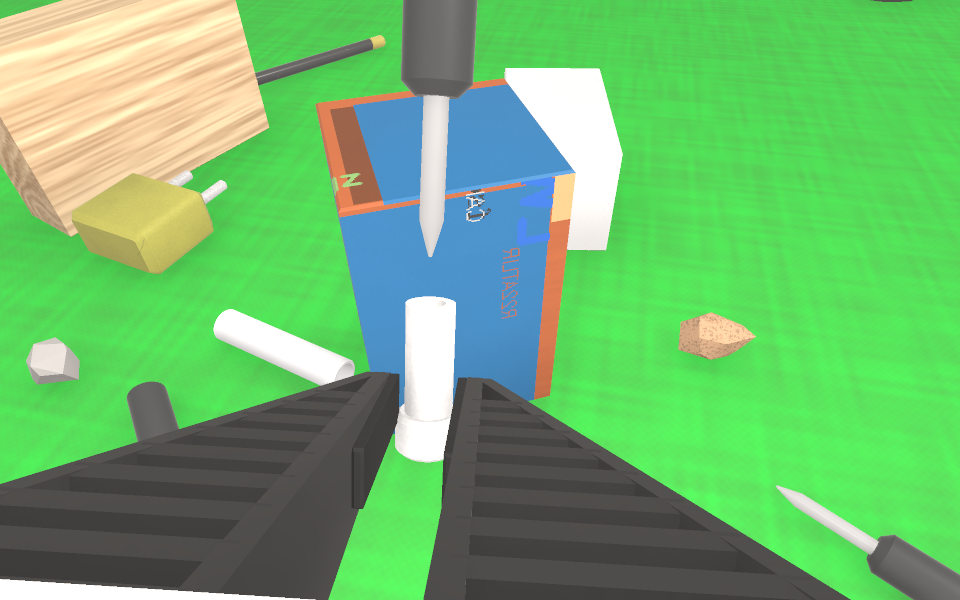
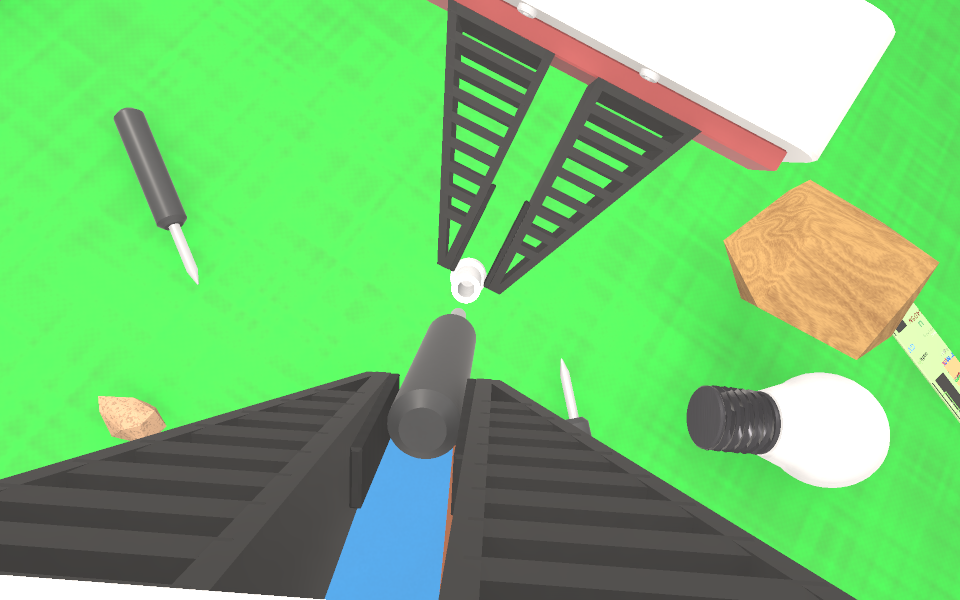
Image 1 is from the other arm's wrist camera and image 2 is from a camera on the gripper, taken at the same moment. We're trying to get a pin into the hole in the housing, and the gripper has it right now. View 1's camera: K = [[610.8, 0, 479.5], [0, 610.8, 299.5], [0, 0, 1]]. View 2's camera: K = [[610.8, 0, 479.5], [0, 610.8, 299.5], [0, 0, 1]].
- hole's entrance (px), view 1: x=430, y=303
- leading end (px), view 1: x=430, y=256
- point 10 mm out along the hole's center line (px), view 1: x=432, y=239
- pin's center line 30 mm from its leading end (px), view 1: x=438, y=57
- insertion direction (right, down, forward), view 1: [-0.04, 0.96, 0.26]
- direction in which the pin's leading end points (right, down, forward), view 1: [-0.06, 0.97, 0.24]
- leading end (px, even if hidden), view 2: x=460, y=310
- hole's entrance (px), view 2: x=466, y=289
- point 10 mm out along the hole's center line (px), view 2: x=464, y=295
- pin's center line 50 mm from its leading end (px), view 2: x=440, y=374
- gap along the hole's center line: 6 mm
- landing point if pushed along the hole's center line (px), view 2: x=461, y=305
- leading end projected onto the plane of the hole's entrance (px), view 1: x=429, y=295

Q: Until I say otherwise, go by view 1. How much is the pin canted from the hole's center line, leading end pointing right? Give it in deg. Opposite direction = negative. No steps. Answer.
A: -1.0

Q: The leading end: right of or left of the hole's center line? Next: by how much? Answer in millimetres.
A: 0 mm

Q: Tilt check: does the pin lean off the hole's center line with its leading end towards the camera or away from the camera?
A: towards

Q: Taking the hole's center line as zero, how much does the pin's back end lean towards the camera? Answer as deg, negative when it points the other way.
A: -1.7

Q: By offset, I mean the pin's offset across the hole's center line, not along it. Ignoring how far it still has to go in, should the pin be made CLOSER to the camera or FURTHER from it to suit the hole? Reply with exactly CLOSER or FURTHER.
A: CLOSER

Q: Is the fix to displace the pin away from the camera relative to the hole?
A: No

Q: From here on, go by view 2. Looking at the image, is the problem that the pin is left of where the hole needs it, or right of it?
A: It's left of it.

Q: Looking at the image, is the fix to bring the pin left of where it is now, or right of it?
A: The fix is to bring it right.
